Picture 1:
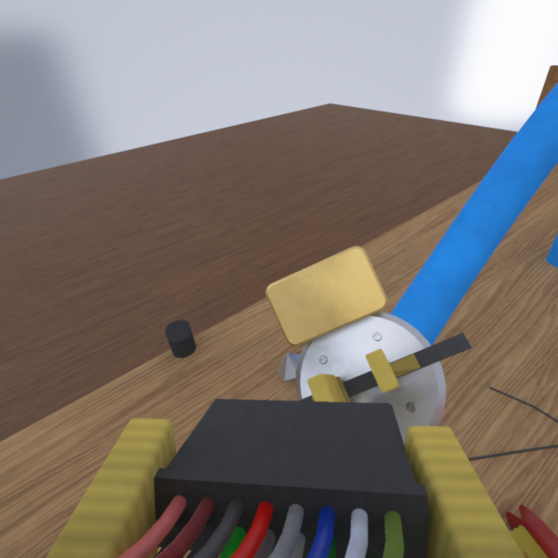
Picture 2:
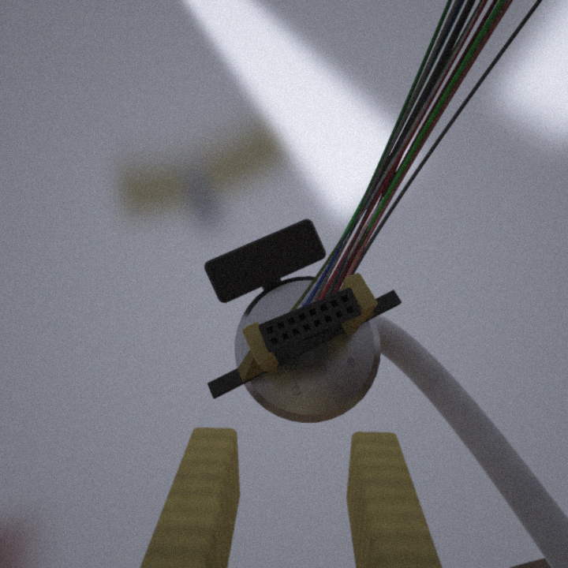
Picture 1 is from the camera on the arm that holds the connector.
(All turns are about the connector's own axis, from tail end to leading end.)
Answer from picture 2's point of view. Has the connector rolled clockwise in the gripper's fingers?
Yes
